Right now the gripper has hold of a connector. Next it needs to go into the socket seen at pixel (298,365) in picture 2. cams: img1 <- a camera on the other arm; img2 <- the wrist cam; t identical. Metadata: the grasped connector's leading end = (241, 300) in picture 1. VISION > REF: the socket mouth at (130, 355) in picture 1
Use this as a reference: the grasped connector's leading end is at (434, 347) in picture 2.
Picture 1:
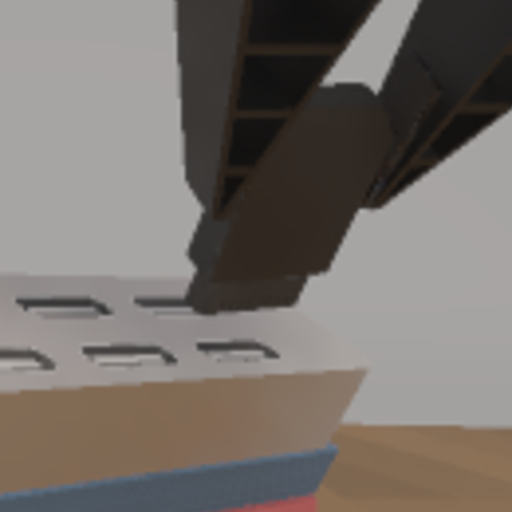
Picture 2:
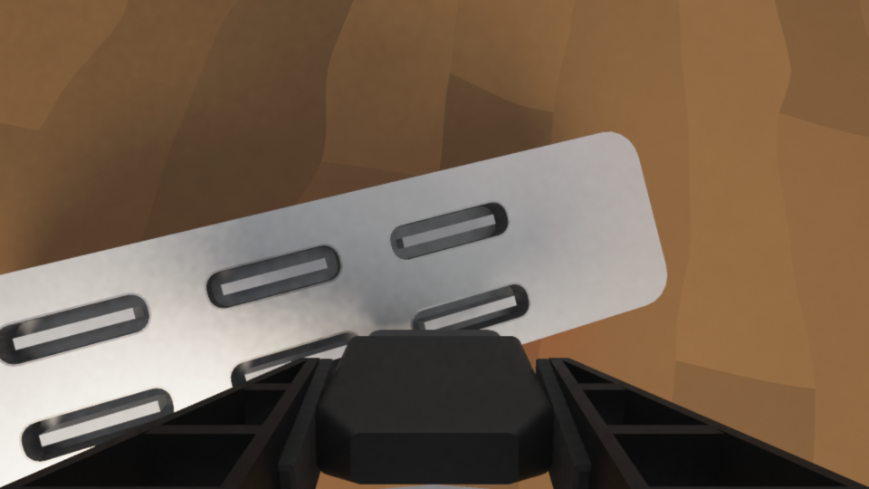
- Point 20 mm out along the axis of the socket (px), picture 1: (169, 270)
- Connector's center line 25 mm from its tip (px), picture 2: (434, 390)
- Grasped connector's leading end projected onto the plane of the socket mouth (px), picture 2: (420, 340)
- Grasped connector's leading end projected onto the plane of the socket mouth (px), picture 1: (213, 358)

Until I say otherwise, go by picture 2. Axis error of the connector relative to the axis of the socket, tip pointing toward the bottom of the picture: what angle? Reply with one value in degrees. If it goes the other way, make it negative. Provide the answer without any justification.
-10.3

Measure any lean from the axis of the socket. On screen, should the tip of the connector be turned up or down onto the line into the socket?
down

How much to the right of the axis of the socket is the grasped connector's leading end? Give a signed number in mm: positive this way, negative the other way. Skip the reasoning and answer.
28.2

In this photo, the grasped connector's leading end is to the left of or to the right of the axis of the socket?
Right

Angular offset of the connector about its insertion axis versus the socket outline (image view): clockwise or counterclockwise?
clockwise

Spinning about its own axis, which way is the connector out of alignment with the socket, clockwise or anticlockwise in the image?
It's out clockwise.

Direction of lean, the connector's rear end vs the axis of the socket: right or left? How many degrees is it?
Left, 12.8 degrees

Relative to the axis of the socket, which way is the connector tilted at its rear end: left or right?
Left

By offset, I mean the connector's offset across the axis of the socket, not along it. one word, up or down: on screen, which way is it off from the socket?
up

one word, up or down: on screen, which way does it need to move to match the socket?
down
